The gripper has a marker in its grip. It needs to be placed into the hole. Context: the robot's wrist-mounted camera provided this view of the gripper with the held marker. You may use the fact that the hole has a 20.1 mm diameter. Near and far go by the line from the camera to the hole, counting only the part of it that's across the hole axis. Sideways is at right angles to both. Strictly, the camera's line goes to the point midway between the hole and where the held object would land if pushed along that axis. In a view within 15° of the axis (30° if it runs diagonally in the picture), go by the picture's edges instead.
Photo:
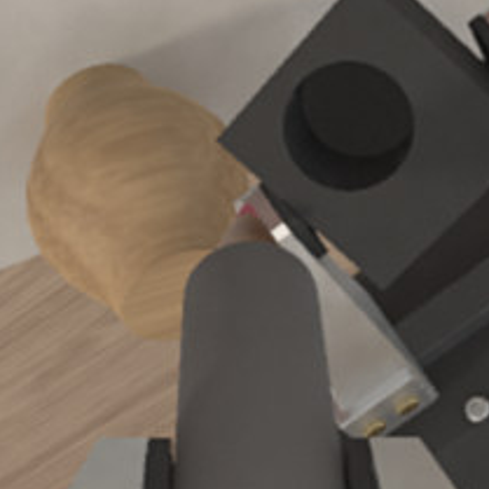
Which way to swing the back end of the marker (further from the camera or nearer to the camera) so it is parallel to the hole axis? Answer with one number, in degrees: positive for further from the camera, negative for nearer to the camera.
-3
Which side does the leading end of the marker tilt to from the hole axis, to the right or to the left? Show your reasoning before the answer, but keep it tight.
Leading end at (247, 209)
50 mm back along its center line: (254, 397)
If it were straight, that would be at (167, 336)
The difference has a component of 106.5 px to the right
At about 8.78 px/mm, that's 106.5 / 8.78 = 12.1 mm
Its back end leans asin(12.1 / 50) = 14° that way, so its leading end points to the left
So: Left
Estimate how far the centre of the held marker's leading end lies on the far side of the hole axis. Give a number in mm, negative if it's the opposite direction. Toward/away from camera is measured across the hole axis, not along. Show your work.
Leading end at (247, 209), hole at (347, 127)
Gap along the axis ≈ 10.7 mm
Pushed straight in, it lands at (259, 189)
Its miss has a component of 97.4 px further from the camera
Scale that way ≈ 6.28 px/mm
Offset = 97.4 / 6.28 = 15.5 mm
So: 15.5
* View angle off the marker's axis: 26 degrees
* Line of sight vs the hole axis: 14 degrees
